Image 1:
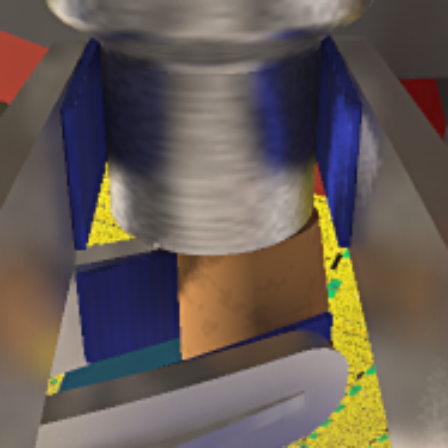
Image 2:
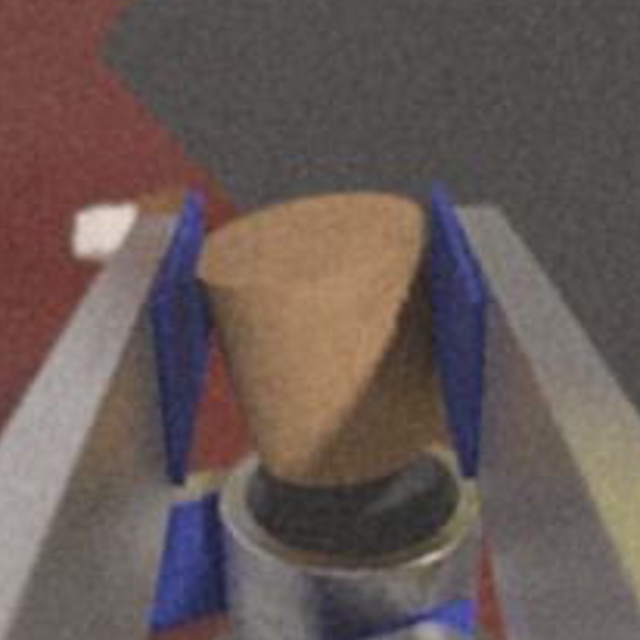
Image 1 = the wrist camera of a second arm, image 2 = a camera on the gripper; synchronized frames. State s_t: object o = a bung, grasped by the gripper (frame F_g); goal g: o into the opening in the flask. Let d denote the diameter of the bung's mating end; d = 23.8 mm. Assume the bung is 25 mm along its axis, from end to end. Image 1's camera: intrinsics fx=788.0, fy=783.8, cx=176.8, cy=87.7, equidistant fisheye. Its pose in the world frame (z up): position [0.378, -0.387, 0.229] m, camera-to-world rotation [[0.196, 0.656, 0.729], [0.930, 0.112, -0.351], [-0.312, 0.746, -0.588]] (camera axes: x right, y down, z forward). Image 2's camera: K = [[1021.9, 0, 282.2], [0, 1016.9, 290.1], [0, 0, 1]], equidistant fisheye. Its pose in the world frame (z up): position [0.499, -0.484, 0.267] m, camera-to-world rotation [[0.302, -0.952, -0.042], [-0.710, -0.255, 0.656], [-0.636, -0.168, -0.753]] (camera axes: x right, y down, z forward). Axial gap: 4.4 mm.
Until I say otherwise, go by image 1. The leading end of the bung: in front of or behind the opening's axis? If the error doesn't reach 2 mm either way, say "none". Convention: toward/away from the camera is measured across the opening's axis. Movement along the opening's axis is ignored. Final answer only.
Behind

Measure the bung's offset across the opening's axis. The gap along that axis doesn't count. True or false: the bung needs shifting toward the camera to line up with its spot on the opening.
True

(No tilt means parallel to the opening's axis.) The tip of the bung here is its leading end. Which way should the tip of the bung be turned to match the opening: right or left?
Right

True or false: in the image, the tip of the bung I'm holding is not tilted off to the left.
False

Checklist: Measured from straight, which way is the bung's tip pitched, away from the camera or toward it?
The tip is pitched 9° away from the camera.

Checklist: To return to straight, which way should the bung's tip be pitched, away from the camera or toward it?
The tip should be pitched 9° toward the camera.
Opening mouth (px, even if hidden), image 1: (211, 202)
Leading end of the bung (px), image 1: (247, 217)
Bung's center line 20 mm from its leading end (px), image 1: (255, 329)
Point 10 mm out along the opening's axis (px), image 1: (211, 258)
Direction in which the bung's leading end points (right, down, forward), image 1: [-0.10, -0.97, -0.20]
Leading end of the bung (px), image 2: (349, 430)
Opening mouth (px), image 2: (351, 490)
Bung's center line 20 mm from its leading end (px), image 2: (314, 276)
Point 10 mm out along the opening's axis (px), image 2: (351, 415)
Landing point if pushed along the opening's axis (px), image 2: (349, 461)
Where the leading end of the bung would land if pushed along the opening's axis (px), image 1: (248, 193)
